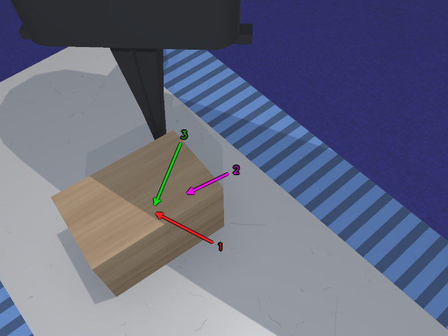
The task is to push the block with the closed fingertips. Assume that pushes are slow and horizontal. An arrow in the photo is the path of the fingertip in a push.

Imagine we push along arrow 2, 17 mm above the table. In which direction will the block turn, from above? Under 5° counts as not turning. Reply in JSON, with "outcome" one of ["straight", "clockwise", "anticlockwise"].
{"outcome": "straight"}
